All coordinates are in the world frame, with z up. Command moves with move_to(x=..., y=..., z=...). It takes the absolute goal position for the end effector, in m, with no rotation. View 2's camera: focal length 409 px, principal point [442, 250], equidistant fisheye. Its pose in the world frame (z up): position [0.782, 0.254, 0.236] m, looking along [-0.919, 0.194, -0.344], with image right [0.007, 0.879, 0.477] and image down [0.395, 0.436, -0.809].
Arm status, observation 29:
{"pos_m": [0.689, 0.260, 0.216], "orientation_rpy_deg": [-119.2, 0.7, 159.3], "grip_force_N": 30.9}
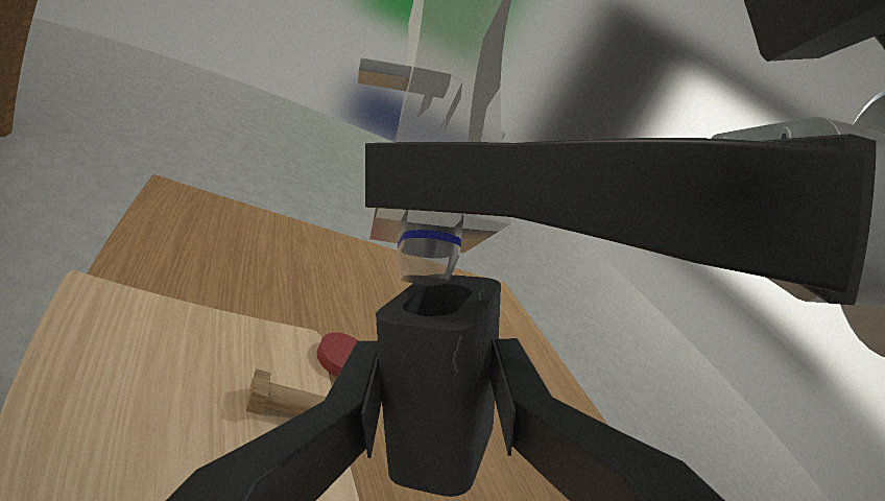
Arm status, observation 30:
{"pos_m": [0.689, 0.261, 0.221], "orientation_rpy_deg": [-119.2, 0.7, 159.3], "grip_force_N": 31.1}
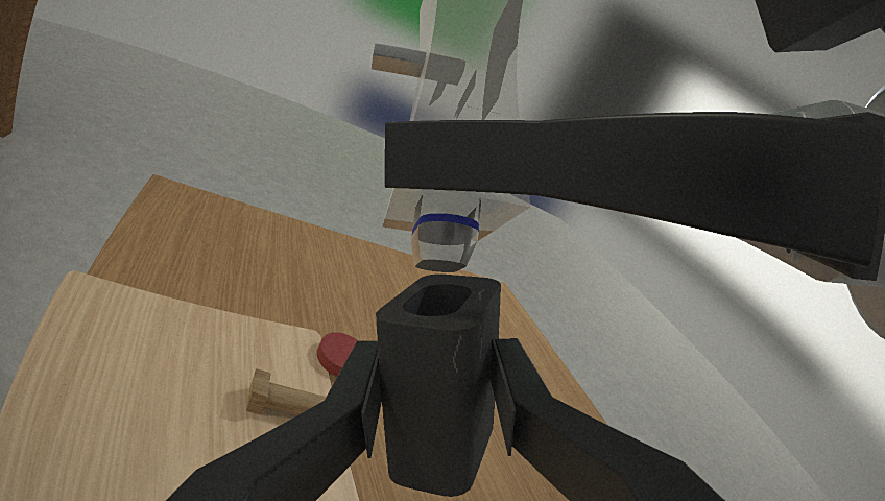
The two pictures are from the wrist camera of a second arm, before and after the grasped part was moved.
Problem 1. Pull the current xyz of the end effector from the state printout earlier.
[0.689, 0.261, 0.221]
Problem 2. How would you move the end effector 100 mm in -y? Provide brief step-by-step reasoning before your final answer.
Now at [0.689, 0.261, 0.221]
Move by [0.000, -0.100, 0.000]
x: 0.689 + 0.000 = 0.689
y: 0.261 - 0.100 = 0.161
z: 0.221 + 0.000 = 0.221
=> move_to(x=0.689, y=0.161, z=0.221)
